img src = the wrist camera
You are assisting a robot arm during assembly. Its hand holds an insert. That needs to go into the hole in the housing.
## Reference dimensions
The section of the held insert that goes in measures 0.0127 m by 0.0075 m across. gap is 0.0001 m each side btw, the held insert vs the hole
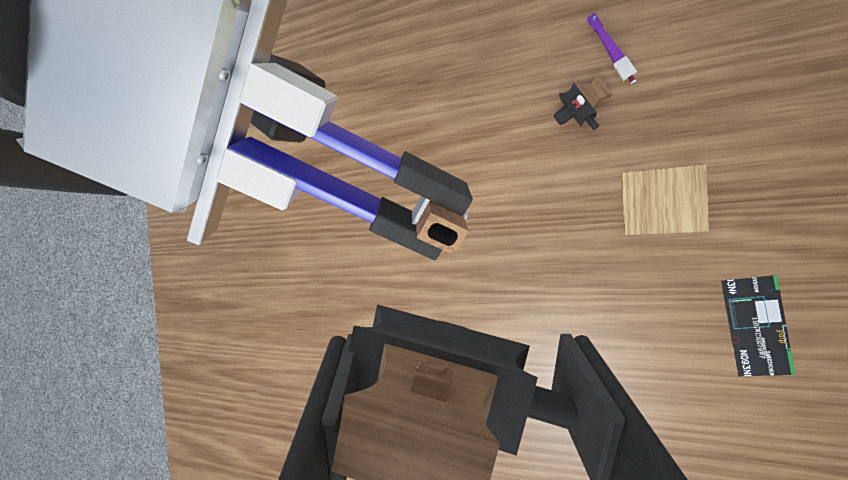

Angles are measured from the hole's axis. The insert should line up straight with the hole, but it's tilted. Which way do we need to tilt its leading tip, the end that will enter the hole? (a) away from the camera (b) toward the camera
b
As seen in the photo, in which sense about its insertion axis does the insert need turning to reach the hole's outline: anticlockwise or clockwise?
clockwise
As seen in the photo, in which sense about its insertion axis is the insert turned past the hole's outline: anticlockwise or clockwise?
anticlockwise
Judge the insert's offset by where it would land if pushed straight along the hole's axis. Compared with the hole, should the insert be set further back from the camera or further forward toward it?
Further back
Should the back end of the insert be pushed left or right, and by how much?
Right, 9°
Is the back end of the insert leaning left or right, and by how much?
Left, 9°
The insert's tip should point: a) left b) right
a
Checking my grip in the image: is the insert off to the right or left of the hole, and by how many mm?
Left, 2 mm
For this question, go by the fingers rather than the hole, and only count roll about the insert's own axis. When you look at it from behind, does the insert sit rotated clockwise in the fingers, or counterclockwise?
clockwise
